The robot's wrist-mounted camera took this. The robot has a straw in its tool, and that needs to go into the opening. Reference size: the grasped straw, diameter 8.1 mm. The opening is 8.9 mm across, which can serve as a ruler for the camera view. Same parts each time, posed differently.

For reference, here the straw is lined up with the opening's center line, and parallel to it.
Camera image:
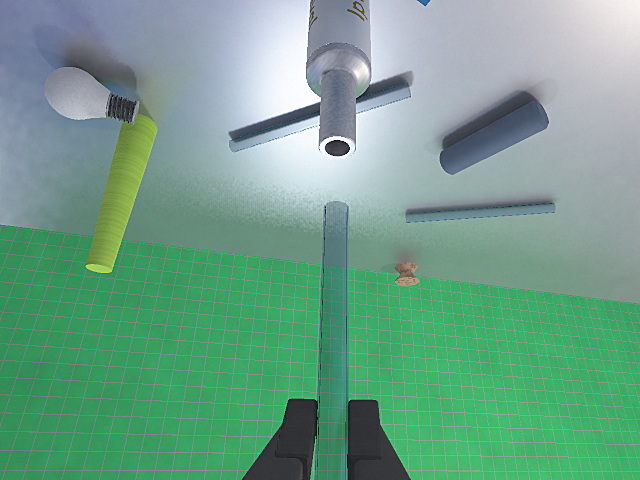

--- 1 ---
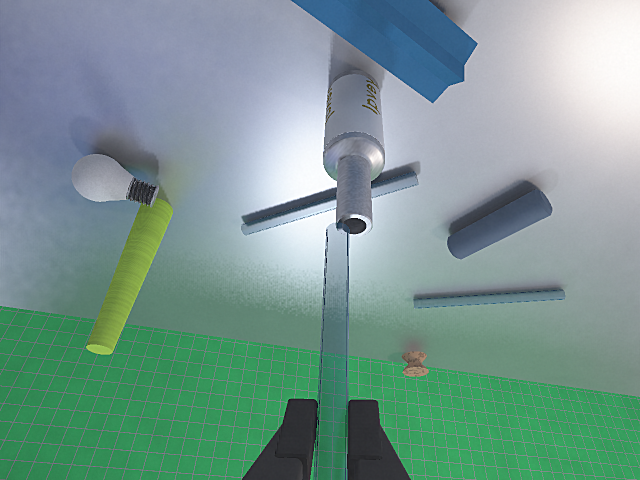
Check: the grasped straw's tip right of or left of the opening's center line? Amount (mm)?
left, 6 mm
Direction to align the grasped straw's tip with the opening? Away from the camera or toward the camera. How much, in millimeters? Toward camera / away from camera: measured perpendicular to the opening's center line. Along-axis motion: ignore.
0 mm
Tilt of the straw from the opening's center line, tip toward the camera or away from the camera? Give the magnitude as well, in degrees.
0.0 deg
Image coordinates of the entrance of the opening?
(354, 226)
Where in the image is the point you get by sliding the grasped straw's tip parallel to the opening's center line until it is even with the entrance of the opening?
(337, 225)
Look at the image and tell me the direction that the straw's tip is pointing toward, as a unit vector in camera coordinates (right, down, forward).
[0.03, -0.79, 0.62]

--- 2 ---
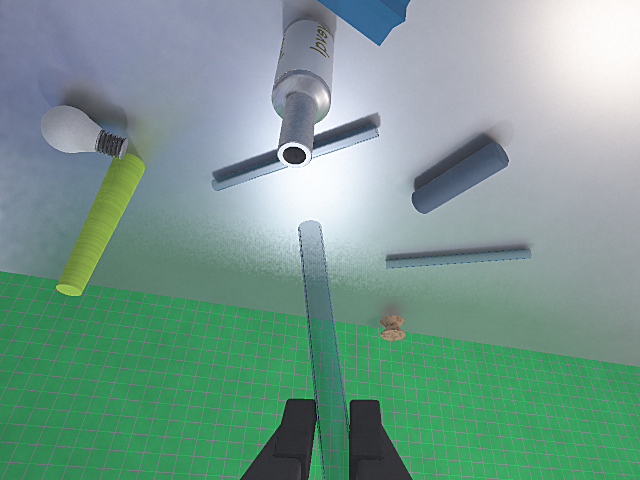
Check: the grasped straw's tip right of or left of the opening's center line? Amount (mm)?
right, 8 mm
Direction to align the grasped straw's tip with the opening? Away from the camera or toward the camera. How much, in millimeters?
toward, 6 mm
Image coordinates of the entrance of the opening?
(294, 155)
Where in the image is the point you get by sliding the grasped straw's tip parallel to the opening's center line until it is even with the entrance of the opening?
(314, 170)
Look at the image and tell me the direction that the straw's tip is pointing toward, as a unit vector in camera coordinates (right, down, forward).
[-0.13, -0.80, 0.59]

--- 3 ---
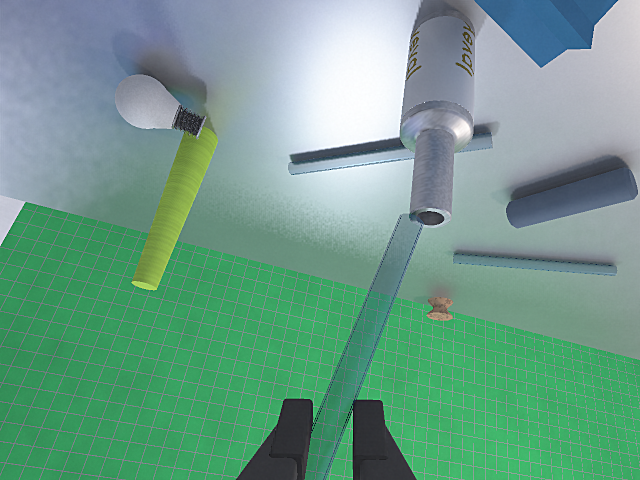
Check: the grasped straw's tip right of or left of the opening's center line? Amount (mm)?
left, 6 mm
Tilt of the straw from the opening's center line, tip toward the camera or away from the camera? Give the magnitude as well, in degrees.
away, 2.2 deg
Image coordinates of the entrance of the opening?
(429, 218)
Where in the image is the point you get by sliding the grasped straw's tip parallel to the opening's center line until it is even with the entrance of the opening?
(411, 217)
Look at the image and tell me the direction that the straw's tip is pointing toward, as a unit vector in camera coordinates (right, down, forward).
[0.40, -0.83, 0.40]

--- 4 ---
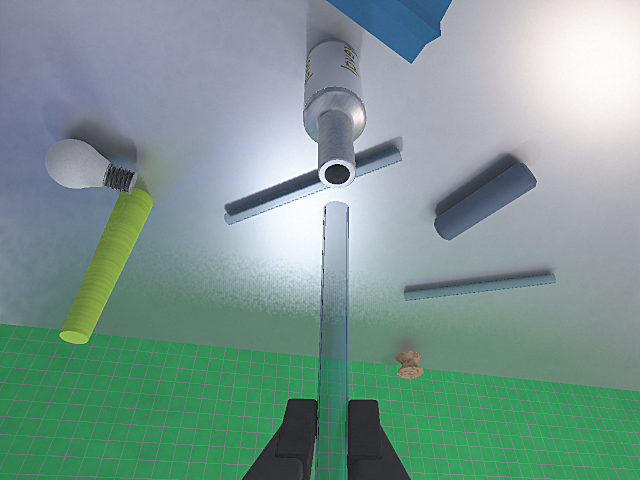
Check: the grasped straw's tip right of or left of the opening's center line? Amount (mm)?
left, 1 mm
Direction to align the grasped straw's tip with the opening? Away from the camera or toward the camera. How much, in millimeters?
toward, 2 mm
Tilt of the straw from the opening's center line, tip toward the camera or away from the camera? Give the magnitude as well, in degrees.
toward, 16.3 deg
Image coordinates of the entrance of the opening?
(337, 174)
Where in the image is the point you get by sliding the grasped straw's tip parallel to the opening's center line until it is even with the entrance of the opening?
(335, 179)
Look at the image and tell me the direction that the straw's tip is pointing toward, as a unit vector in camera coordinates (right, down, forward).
[0.02, -0.90, 0.43]
